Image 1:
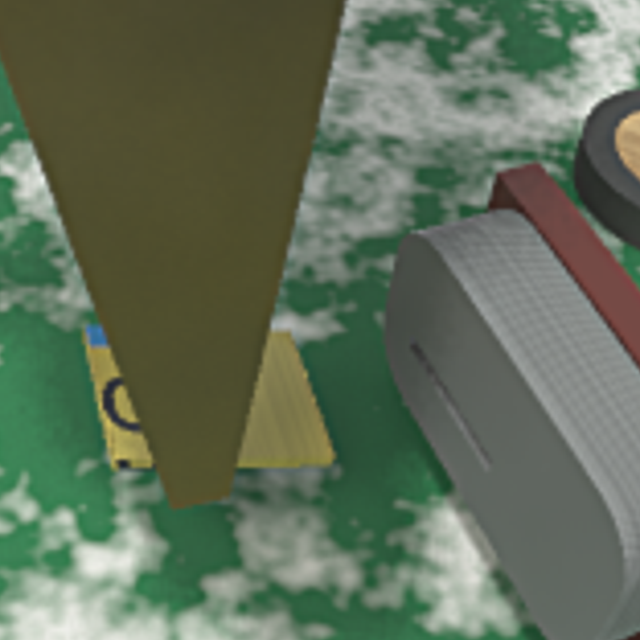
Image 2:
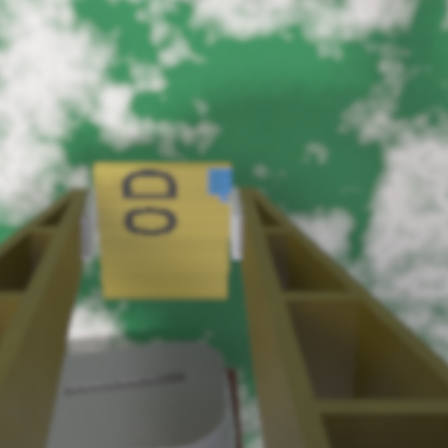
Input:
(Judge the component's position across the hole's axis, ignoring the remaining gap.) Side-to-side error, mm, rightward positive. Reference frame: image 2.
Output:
11.3 mm

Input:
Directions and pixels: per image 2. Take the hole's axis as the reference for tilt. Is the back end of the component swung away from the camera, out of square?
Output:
No

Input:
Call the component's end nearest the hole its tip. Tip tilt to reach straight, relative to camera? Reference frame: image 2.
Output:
16° toward the camera.

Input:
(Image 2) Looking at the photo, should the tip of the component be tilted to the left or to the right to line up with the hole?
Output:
To the right.

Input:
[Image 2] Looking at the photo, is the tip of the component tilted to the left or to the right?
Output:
To the left.

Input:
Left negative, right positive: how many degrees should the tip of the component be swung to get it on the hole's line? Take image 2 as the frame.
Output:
6°

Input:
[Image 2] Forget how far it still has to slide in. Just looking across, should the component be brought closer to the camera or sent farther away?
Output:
closer

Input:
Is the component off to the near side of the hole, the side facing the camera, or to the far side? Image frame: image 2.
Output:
far
